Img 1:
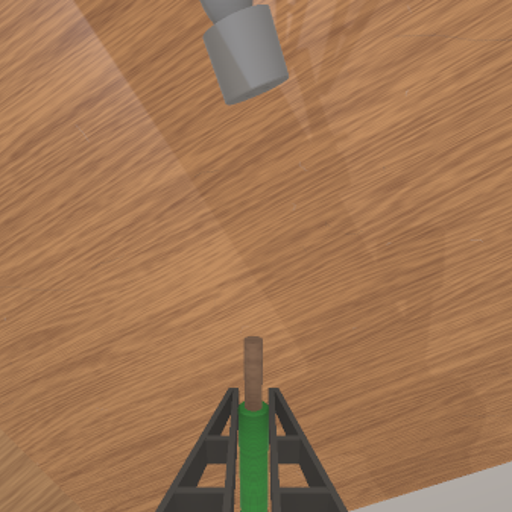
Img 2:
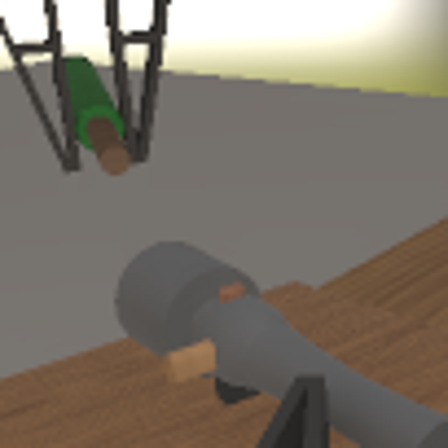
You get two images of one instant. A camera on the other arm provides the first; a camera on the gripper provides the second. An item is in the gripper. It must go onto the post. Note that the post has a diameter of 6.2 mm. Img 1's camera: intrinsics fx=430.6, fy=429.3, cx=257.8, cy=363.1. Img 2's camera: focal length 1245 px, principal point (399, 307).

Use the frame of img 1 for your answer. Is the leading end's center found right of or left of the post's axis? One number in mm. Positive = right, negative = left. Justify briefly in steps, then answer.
Leading end at (257, 91), post at (253, 339)
Gap along the axis ≈ 68.7 mm
Pushed straight on, it lands at (257, 337)
Its miss has a component of 4.5 px right
Scale that way ≈ 3.06 px/mm
Offset = 4.5 / 3.06 = 1.5 mm
So: 1.5

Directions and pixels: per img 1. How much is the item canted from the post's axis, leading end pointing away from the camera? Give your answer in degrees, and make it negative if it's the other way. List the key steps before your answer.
If it were straight, the item would be seen about 96° from end-on
It's seen about 96° from end-on
Its back end leans 96 - 96 = 0°
So: 0

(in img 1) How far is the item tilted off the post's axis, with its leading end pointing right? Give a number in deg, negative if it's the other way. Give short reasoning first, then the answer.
Leading end at (257, 91)
10 mm back along its center line: (243, 47)
If it were straight, that would be at (257, 44)
The difference has a component of 14.1 px left
At about 4.06 px/mm, that's 14.1 / 4.06 = 3.5 mm
Its back end leans asin(3.5 / 10) = 20° that way, so its leading end points right
So: 20

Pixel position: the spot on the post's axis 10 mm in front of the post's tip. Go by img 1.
(252, 310)

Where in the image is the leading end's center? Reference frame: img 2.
(164, 293)

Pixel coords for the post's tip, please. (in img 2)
(115, 161)

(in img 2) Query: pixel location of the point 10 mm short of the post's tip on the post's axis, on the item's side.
(121, 175)

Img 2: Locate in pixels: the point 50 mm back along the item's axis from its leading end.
(358, 408)

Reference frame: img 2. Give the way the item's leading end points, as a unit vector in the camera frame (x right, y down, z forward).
[-0.64, -0.31, 0.71]

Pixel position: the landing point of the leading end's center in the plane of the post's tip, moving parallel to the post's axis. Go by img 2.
(108, 168)

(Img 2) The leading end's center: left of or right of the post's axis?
left
